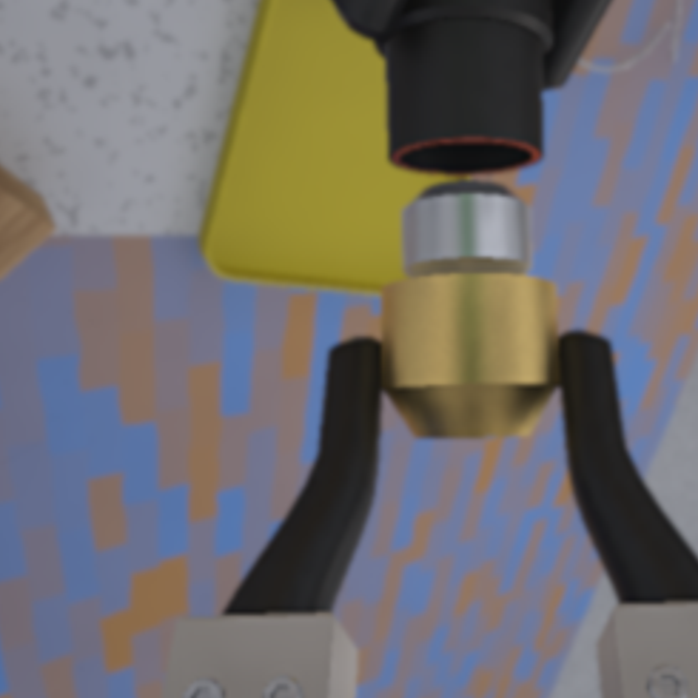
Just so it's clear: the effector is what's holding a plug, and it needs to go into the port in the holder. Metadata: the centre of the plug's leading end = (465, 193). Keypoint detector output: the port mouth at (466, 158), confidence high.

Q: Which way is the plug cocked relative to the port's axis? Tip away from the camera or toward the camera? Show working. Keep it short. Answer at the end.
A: If it were straight, the plug would be seen about 79° from end-on
It's seen about 74° from end-on
Its rear end leans 79 - 74 = 5° toward the camera, so its tip points away from the camera
=> away

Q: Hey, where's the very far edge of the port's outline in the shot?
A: (466, 173)

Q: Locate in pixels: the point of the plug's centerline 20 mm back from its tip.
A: (469, 330)

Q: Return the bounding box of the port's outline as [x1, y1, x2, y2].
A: [399, 140, 532, 173]

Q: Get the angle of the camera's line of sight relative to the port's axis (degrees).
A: 76

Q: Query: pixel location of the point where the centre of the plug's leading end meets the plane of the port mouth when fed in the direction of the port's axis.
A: (464, 163)

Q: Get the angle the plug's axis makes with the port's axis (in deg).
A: 5
